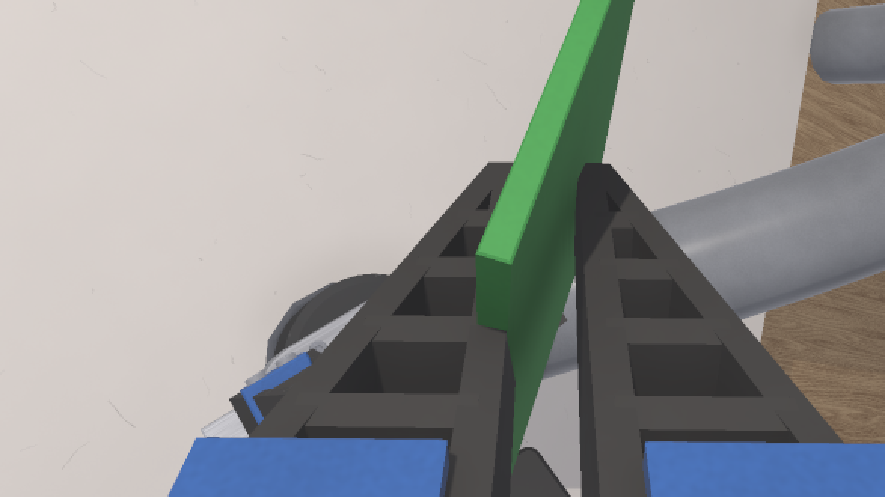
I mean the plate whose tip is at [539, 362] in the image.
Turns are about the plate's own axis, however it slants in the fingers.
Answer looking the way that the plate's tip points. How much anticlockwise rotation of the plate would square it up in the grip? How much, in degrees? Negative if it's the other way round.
17

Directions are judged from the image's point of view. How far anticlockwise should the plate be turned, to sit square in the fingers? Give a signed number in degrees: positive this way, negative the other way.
17

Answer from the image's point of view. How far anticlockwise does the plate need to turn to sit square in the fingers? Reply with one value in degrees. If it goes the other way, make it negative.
17
